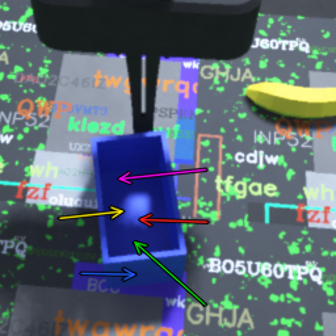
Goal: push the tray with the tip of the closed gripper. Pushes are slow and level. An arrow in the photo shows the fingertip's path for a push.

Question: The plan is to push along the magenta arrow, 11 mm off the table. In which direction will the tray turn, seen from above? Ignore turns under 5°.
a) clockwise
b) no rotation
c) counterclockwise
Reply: c
